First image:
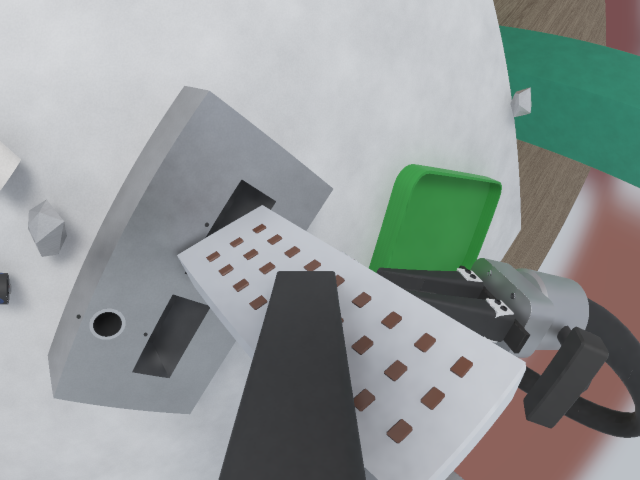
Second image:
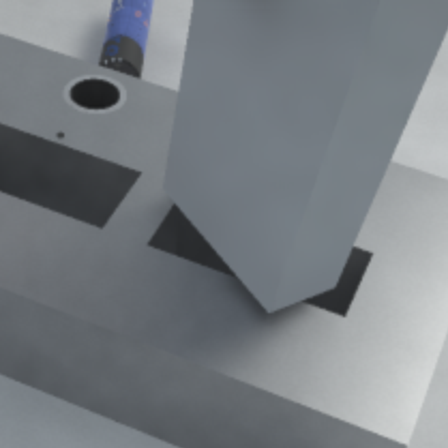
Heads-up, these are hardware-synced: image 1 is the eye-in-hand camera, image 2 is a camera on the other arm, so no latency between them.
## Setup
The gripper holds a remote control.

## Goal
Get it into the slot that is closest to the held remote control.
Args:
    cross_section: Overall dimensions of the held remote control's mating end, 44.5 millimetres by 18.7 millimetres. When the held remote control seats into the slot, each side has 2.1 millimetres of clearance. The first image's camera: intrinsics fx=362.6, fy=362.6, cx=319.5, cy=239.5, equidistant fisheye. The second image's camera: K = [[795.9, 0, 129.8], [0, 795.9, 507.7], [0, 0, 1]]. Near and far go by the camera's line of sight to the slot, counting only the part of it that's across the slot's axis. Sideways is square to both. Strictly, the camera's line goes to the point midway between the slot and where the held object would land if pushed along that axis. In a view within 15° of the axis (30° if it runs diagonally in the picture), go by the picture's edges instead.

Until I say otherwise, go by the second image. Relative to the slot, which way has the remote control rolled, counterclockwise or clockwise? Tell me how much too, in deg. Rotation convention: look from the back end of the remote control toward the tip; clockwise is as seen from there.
35° clockwise
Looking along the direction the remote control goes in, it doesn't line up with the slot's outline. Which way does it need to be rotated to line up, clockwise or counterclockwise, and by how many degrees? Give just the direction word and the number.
counterclockwise 35
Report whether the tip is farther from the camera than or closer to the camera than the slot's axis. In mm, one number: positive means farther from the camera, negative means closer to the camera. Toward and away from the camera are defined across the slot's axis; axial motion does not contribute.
1
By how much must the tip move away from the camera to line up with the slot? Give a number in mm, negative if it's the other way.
-1
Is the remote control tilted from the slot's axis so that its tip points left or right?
left
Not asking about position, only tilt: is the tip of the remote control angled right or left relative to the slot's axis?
left
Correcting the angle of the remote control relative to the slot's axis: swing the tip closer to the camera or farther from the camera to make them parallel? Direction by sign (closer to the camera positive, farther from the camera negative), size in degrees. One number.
-1
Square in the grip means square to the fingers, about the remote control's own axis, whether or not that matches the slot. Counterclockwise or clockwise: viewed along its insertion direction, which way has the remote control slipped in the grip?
It has slipped counterclockwise in the grip.
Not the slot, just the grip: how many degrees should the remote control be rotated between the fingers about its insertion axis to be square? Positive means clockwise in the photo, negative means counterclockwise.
12°
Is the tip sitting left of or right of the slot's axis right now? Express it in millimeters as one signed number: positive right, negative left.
-4
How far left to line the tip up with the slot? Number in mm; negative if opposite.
-4
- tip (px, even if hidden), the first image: x=227, y=245
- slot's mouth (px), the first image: x=230, y=236
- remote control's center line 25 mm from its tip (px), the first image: x=253, y=268
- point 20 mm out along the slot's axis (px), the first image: x=251, y=256
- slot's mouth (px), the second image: x=260, y=249
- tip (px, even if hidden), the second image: x=245, y=239
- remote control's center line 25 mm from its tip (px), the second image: x=272, y=144
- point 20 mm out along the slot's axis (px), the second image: x=279, y=175
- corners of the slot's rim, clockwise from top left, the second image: x=184, y=187, x=373, y=253, x=345, y=317, x=146, y=245
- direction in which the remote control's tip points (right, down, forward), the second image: [-0.10, 0.50, 0.86]
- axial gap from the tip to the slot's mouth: 1 mm
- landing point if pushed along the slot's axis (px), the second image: x=244, y=243
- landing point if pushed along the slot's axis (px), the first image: x=226, y=244
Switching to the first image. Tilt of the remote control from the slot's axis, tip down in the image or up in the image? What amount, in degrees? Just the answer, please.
2° down
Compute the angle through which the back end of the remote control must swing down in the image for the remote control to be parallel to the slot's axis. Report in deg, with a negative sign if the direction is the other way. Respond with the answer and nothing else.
2
